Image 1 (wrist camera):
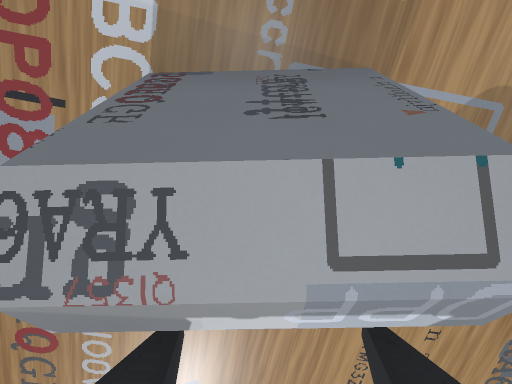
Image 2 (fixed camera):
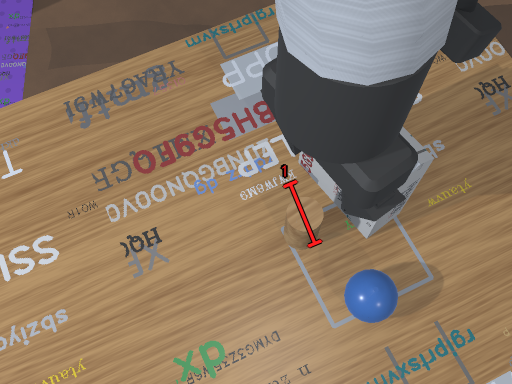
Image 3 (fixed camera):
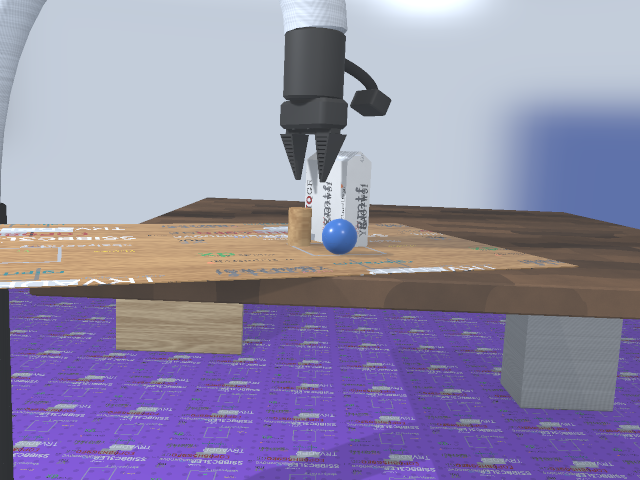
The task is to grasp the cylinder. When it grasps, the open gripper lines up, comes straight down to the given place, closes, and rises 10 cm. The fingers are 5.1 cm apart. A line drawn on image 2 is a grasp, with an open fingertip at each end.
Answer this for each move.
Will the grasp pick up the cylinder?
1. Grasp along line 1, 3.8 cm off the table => Yes
